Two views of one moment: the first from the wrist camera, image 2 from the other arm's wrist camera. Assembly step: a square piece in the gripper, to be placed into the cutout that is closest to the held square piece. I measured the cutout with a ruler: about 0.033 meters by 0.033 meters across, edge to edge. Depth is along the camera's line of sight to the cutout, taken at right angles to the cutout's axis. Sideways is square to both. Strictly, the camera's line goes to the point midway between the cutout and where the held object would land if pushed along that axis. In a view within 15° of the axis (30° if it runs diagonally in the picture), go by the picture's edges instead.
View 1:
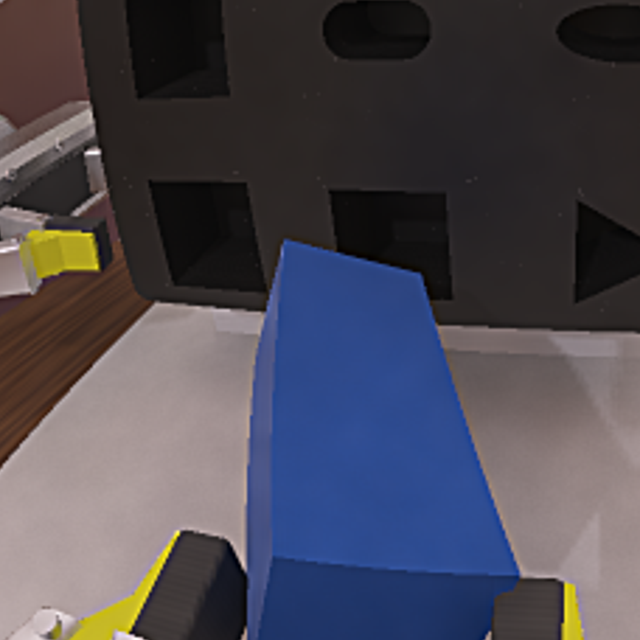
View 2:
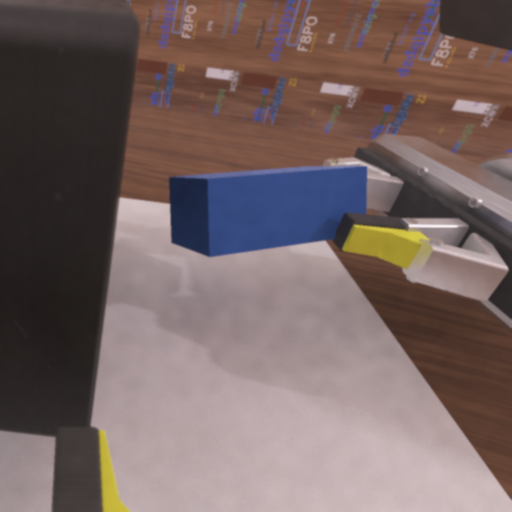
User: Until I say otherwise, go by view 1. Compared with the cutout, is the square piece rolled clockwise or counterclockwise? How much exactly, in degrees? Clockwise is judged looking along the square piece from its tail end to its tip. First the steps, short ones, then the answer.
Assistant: Across its tip, its midline runs from [268, 301] to [400, 332]
Matched to the cutout, that would run from [268, 326] to [402, 308]
So it's rolled about 24° clockwise
Answer: 24 deg clockwise
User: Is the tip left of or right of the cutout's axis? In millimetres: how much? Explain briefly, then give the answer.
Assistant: Tip at [335, 317], cutout at [391, 246]
Gap along the axis ≈ 35.7 mm
Pushed straight in, it lands at [377, 246]
Its miss has a component of 12.2 px left
Scale that way ≈ 3.61 px/mm
Offset = 12.2 / 3.61 = 3.4 mm
Answer: 3.4 mm left
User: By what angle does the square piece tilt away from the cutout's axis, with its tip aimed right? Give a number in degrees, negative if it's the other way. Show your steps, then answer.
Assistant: Tip at [335, 317]
50 mm back along its center line: [348, 468]
If it were straight, that would be at [252, 471]
The difference has a component of 84.3 px right
At about 5.73 px/mm, that's 84.3 / 5.73 = 14.7 mm
Its tail end leans asin(14.7 / 50) = 17° that way, so its tip points left
Answer: -17
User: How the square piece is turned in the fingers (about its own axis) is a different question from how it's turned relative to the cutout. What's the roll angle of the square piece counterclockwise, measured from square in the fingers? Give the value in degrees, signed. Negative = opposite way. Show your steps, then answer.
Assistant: Across its tip, its midline runs from [268, 301] to [400, 332]
Square in the fingers, that would run from [268, 326] to [402, 308]
So it's rolled about 23° clockwise
Answer: -23
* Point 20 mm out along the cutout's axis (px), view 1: [370, 283]
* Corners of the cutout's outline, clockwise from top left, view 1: [328, 189], [446, 192], [453, 301], [343, 294]
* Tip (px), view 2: [187, 213]
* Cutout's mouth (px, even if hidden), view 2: [108, 201]
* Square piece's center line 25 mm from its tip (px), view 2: [235, 208]
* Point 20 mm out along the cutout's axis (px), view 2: [151, 205]
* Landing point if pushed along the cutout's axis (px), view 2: [107, 205]
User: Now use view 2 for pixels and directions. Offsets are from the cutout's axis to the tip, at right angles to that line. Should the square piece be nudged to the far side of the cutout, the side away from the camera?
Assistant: Yes
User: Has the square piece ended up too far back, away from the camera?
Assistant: No
